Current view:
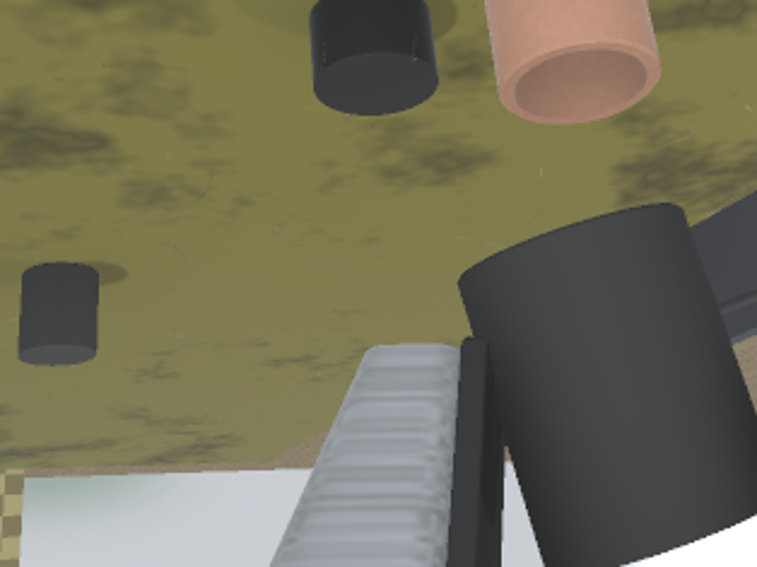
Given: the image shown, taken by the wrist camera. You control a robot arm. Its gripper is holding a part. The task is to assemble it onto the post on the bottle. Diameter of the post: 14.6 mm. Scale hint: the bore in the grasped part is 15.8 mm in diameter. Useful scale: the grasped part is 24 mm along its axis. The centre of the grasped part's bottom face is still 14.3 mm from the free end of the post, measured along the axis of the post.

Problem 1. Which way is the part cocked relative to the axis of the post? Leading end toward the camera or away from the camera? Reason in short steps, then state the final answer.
If it were straight, the part would be seen about 69° from end-on
It's seen about 81° from end-on
Its rear end leans 81 - 69 = 12° away from the camera, so its leading end points toward the camera
Answer: toward
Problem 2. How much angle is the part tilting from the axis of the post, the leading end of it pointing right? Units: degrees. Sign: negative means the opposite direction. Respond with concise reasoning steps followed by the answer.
Leading end at (570, 244)
20 mm back along its center line: (648, 480)
If it were straight, that would be at (612, 488)
The difference has a component of 37.2 px right
At about 12.86 px/mm, that's 37.2 / 12.86 = 2.9 mm
Its rear end leans asin(2.9 / 20) = 8° that way, so its leading end points left
Answer: -8
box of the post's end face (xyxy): [499, 41, 661, 125]
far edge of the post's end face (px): (586, 123)
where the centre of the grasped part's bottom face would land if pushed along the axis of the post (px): (544, 96)
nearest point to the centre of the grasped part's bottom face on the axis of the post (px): (609, 234)
